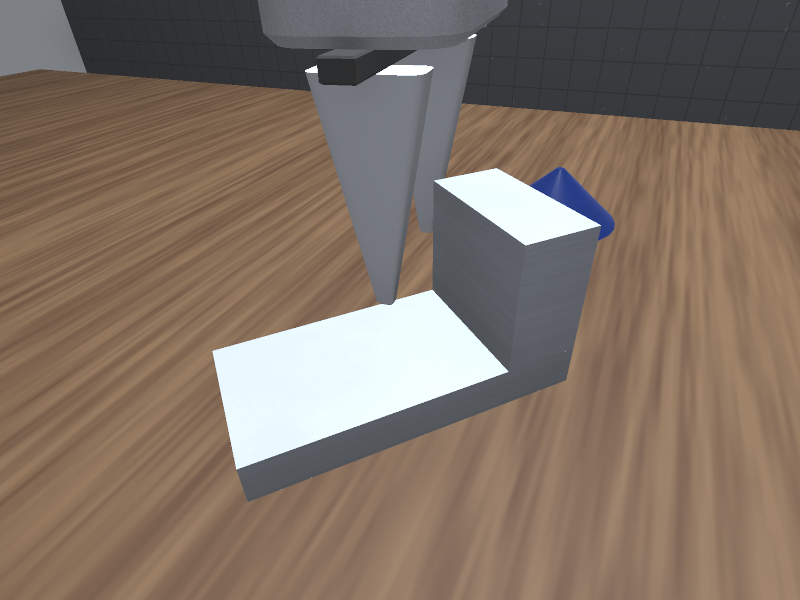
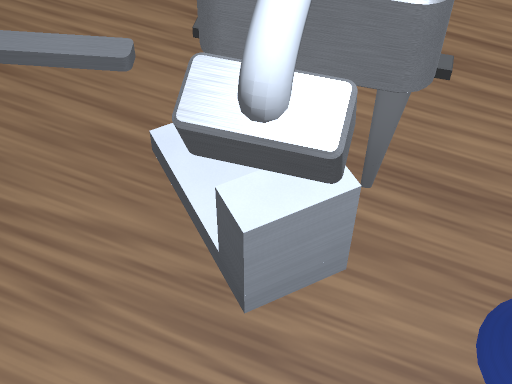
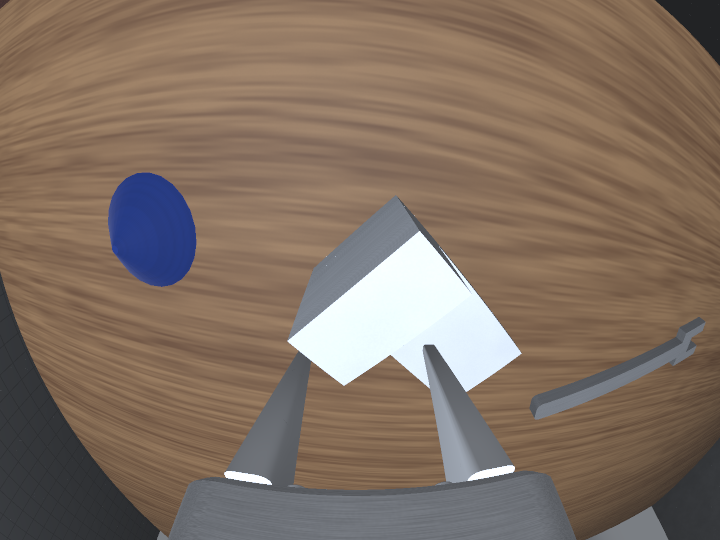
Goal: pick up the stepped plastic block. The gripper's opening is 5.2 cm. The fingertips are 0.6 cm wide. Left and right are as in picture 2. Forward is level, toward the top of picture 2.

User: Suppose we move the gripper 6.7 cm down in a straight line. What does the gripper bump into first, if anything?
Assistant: The stepped plastic block
